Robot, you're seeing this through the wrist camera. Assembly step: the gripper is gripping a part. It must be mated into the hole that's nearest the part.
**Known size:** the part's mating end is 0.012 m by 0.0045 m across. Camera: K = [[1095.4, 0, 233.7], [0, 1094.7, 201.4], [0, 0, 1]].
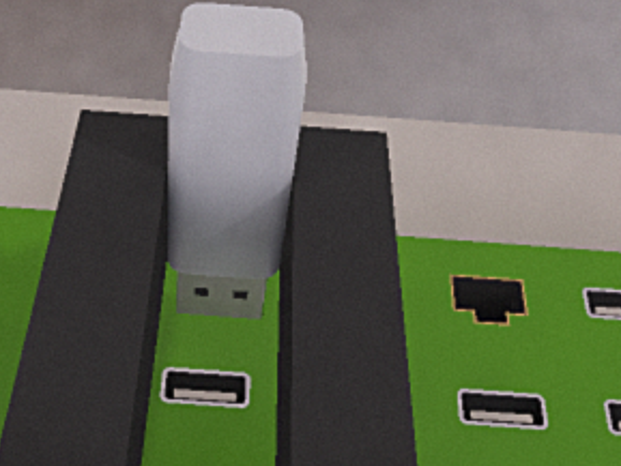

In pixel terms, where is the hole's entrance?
[205, 387]
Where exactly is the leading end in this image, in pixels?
[219, 303]
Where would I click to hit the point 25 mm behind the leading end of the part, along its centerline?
[229, 186]
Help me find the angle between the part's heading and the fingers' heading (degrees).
83
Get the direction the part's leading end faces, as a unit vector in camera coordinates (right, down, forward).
[-0.06, 0.65, 0.76]
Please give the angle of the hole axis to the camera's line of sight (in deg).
31
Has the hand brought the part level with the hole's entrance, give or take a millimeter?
No
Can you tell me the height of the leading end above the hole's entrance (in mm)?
22.4
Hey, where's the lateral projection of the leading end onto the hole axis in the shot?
[210, 304]
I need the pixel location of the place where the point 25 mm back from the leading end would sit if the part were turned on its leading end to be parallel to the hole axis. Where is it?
[228, 186]
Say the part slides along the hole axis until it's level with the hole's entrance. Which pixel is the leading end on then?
[213, 387]
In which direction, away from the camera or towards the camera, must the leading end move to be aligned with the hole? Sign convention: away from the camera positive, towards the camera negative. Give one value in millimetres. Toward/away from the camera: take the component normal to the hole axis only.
-0.2
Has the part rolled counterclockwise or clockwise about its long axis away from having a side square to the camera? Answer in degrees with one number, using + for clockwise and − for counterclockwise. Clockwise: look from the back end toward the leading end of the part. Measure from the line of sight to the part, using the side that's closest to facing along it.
0
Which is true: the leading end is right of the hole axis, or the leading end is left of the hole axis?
Right
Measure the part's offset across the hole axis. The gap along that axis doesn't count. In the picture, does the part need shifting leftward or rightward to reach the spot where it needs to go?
It needs shifting leftward.
